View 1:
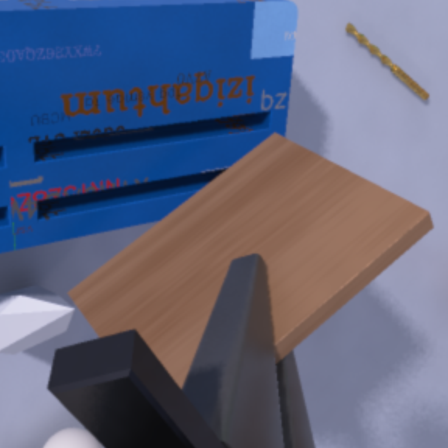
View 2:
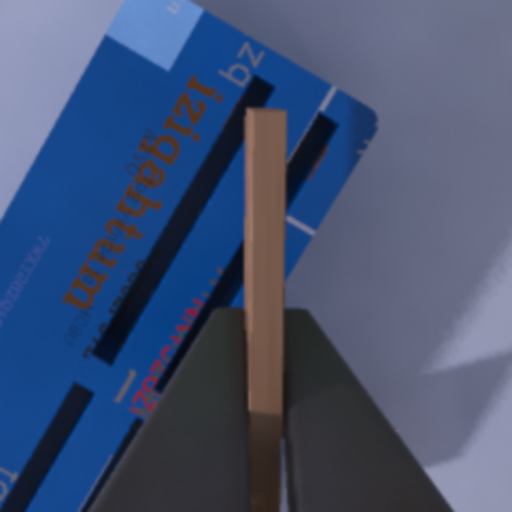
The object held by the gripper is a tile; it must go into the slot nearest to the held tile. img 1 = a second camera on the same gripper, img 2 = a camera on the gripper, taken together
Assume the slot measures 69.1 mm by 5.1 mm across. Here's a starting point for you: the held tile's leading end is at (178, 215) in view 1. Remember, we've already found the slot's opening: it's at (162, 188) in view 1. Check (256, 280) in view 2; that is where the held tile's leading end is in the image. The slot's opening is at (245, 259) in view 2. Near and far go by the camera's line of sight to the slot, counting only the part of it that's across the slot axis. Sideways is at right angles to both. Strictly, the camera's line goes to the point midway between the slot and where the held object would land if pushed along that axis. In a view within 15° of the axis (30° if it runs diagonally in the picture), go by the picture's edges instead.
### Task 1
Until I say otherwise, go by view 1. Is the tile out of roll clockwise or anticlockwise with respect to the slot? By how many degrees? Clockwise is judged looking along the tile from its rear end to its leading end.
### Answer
30 deg anticlockwise
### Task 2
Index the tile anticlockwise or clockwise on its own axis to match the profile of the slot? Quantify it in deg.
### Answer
30 deg clockwise
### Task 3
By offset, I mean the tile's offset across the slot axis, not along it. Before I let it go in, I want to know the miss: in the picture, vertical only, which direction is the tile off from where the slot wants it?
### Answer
Down
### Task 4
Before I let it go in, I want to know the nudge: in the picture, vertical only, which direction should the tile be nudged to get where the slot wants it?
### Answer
Up
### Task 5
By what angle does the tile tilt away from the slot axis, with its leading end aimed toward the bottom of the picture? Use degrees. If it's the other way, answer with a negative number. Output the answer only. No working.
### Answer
0
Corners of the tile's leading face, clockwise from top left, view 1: (66, 292), (274, 132), (280, 145), (76, 304)
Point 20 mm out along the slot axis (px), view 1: (198, 218)
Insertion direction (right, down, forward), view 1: [-0.51, -0.39, 0.77]
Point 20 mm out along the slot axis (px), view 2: (249, 276)
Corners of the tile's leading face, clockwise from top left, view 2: (245, 107), (270, 108), (265, 446), (242, 445)
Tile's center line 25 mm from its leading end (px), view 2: (259, 307)
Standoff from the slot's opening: 12.0 mm
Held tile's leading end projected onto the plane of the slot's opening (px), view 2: (253, 270)
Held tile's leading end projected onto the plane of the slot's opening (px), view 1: (158, 198)
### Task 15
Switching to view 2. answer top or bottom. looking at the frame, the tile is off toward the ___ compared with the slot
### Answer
bottom
